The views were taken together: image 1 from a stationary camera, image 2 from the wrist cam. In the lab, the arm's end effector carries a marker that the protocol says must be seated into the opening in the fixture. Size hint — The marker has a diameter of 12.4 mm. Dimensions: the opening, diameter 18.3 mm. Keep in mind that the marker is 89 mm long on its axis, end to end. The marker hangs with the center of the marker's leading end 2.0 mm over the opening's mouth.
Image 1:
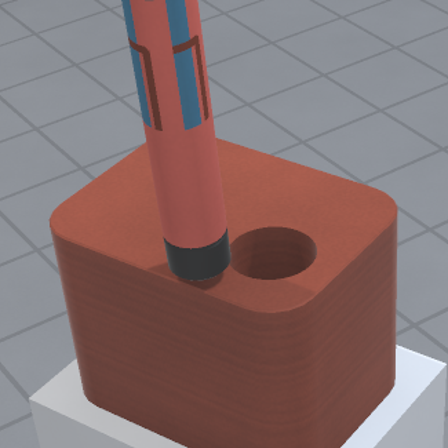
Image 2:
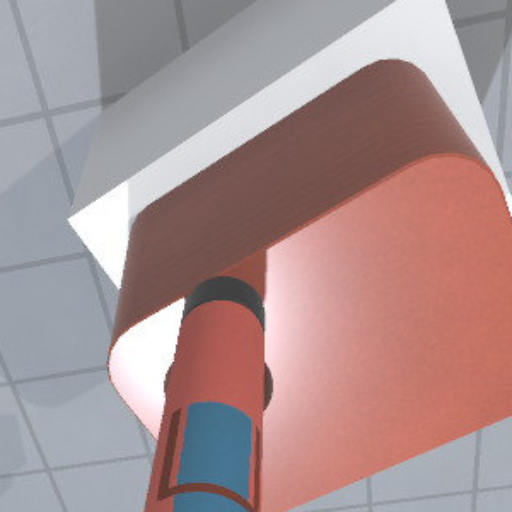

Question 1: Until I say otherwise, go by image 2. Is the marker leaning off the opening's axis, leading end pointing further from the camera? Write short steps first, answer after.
If it were straight, the marker would be seen about 29° from end-on
It's seen about 26° from end-on
Its tail end leans 29 - 26 = 3° nearer to the camera, so its leading end points further from the camera
So: Yes
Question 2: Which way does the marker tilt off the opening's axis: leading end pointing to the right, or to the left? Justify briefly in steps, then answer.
Leading end at (224, 313)
30 mm back along its center line: (212, 423)
If it were straight, that would be at (226, 434)
The difference has a component of 14.1 px to the left
At about 8.1 px/mm, that's 14.1 / 8.1 = 1.7 mm
Its tail end leans asin(1.7 / 30) = 3° that way, so its leading end points to the right
So: Right
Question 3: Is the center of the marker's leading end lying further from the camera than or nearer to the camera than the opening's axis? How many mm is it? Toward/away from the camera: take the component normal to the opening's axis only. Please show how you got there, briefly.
Image 2: leading end at (224, 313), opening at (218, 388)
Image 1: leading end at (200, 263), opening at (271, 252)
Let g be the gap along the axis, d the offset away from image 2's camera, and s the offset to the right in image 2
s ≈ 1.1 mm
In image 2 it looks -11.3 mm out along the axis: 0.56 g + 0.83 d - 0.01 s = -11.3
In image 1 it looks -1.2 mm out along the axis: 0.82 g + 0.23 d + 0.53 s = -1.2
Solving: g = 2.0 mm, d = -15.0 mm
So: 15.0 mm nearer
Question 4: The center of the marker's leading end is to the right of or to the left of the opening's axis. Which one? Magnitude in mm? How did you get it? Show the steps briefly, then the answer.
Leading end at (224, 313), opening at (218, 388)
Gap along the axis ≈ 2.0 mm
Pushed straight in, it lands at (223, 306)
Its miss has a component of 6.7 px to the right
Scale that way ≈ 6.25 px/mm
Offset = 6.7 / 6.25 = 1.1 mm
So: 1.1 mm right
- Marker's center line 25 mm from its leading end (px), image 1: (183, 157)
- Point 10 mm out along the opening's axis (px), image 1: (268, 210)
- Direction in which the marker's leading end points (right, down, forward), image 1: [0.07, 0.68, 0.73]
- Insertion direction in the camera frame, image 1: [0.05, 0.74, 0.67]
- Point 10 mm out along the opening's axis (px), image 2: (218, 425)
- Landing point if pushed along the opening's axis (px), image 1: (201, 271)
